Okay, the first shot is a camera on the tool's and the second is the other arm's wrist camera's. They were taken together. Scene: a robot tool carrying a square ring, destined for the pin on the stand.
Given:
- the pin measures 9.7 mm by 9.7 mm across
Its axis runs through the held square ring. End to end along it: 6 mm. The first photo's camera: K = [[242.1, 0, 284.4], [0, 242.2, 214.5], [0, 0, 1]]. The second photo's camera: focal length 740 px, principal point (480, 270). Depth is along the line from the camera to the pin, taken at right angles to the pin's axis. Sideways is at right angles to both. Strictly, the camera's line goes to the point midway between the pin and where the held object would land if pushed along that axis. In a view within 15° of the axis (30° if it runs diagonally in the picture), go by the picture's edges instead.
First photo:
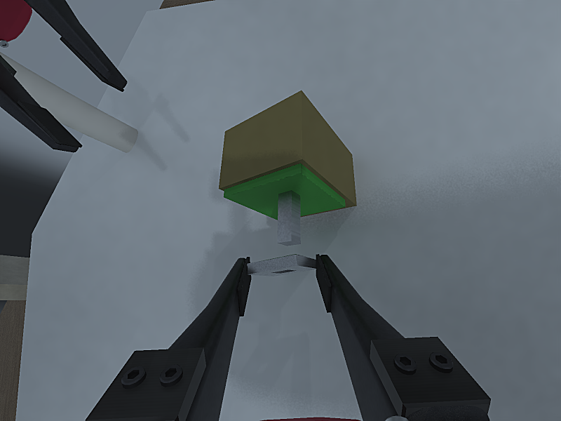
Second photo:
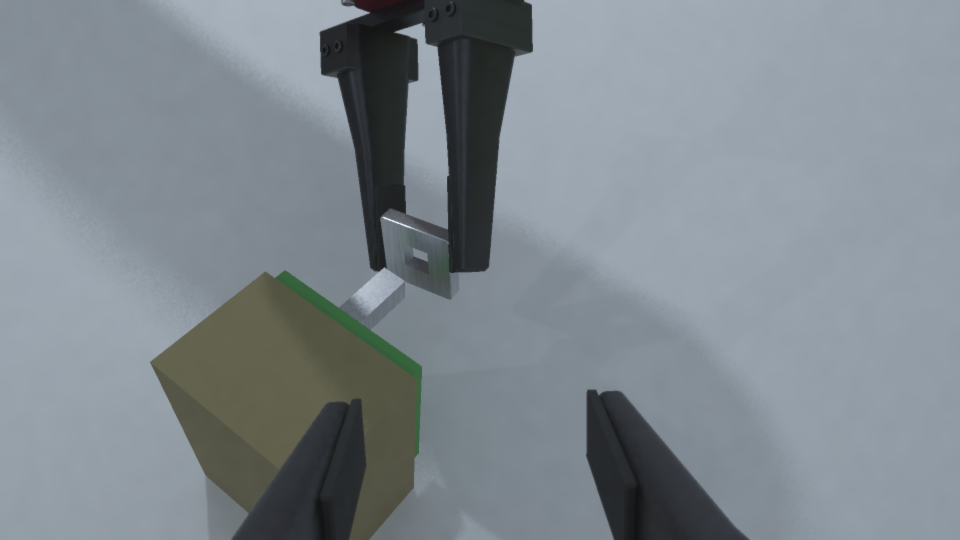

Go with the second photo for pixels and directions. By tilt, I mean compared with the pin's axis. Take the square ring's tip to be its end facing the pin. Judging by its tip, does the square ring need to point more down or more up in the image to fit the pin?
up
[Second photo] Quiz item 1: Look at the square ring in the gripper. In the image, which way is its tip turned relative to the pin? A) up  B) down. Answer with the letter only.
B
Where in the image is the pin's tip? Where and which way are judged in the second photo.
(394, 282)
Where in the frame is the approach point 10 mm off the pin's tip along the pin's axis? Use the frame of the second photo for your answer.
(412, 266)
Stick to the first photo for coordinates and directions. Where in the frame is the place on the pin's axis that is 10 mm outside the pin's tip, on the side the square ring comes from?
(288, 261)
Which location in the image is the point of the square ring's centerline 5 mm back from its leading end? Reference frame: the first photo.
(283, 270)
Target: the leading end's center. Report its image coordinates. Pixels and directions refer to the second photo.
(416, 259)
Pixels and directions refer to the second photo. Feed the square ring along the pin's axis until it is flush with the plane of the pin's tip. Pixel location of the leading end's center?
(397, 276)
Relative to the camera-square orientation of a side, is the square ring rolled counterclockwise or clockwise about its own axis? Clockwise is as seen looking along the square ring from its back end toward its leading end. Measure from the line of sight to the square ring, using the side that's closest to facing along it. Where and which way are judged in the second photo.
Clockwise
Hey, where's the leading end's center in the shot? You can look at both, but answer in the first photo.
(282, 261)
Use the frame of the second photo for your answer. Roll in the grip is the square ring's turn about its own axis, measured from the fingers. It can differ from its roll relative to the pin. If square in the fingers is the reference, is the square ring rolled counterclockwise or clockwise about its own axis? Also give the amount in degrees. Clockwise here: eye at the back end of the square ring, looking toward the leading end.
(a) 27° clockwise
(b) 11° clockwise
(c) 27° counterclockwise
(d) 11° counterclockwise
c
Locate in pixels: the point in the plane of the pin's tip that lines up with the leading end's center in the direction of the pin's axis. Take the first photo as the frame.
(283, 242)
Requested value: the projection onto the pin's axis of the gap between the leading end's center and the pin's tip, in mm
10.6
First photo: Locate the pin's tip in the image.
(289, 243)
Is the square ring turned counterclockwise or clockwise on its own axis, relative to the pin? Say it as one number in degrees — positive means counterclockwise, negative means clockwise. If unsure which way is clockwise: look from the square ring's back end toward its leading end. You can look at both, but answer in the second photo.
-9
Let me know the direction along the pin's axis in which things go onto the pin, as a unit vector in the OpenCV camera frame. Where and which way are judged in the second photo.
[-0.59, 0.59, -0.55]
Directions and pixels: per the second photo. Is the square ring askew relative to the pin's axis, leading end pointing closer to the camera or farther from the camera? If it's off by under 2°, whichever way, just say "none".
Closer
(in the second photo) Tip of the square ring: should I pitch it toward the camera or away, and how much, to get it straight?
Away, 6°
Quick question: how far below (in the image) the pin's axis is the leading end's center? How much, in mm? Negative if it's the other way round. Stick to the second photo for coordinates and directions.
-1.0
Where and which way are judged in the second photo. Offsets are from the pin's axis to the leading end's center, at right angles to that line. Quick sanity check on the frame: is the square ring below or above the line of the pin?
Above
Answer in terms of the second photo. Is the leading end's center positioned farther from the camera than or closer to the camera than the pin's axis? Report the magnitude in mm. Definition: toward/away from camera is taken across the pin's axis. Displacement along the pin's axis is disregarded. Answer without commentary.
4.3 mm closer
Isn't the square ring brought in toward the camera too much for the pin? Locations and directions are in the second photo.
Yes
